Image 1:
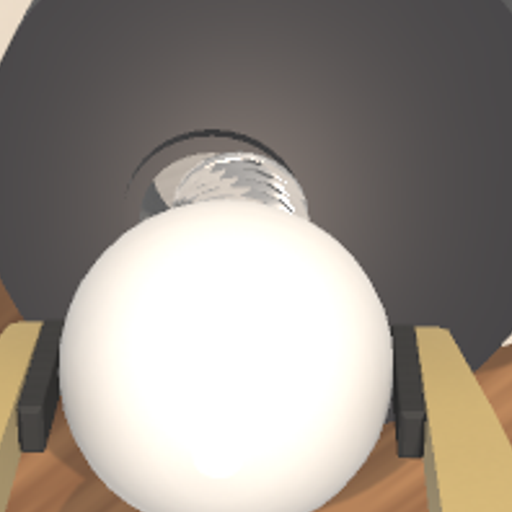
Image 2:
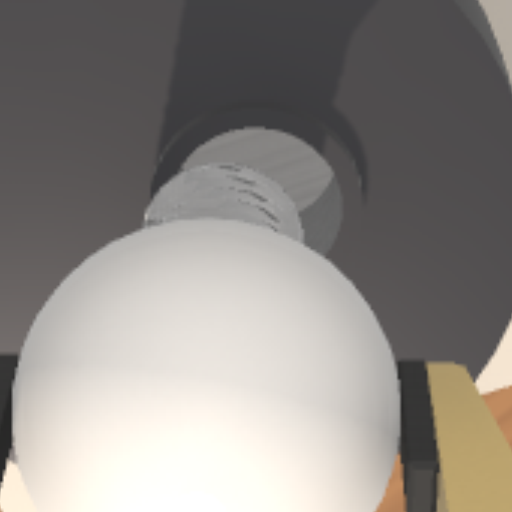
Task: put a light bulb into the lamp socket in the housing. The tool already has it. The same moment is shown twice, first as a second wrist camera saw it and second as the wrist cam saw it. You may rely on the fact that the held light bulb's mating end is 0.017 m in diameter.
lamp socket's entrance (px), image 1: (213, 221)
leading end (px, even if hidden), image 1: (240, 213)
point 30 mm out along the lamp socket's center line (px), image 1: (198, 339)
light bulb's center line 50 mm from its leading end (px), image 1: (220, 436)
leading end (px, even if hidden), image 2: (222, 233)
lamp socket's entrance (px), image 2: (255, 208)
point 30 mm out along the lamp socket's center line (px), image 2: (249, 343)
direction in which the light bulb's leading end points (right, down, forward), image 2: [0.03, -0.44, 0.90]
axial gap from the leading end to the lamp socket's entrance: 2.0 mm
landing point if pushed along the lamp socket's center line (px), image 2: (223, 226)
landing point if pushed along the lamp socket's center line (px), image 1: (240, 206)
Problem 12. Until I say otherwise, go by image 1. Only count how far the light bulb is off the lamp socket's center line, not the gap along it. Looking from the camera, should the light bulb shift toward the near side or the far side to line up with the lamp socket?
Far side
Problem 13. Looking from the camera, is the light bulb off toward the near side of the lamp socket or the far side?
Near side
